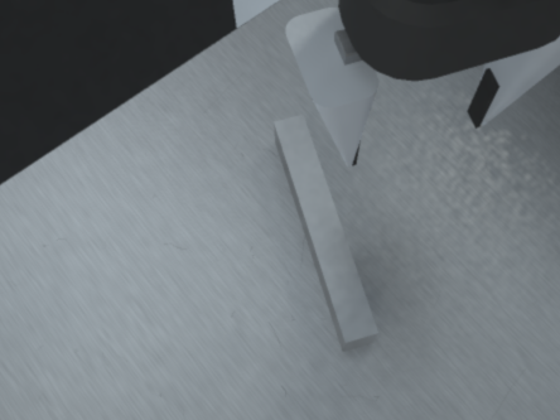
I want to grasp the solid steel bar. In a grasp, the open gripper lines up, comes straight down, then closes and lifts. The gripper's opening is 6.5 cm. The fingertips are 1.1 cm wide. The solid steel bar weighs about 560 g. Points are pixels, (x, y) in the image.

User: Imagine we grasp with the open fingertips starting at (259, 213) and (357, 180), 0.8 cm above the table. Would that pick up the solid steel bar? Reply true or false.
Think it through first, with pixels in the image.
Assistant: Way in: clear.
The fingers overlap it by 1.8 cm from their tips.
Width at the pads: 1.9 cm
Once gripped, the pads press on it head-on.
Weight: about 560 g
Center of mass: (322, 229), 2.5 cm horizontally from the middle of where it's gripped
The pads can hold that.
Answer: true
